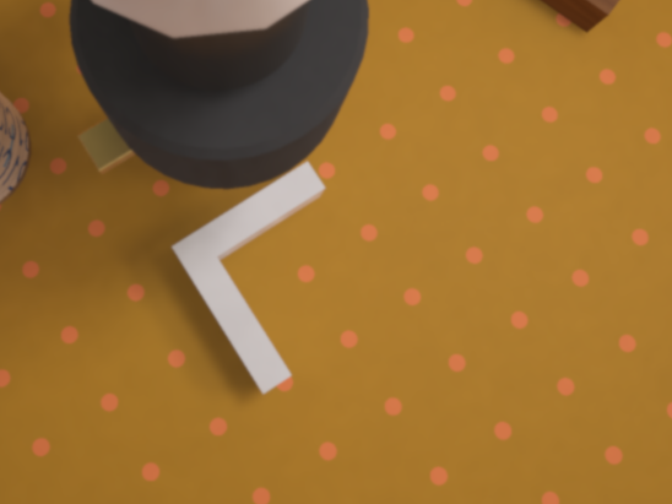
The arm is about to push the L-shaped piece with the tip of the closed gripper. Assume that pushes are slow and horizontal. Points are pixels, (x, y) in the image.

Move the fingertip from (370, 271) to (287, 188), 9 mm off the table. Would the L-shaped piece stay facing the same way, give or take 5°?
No.
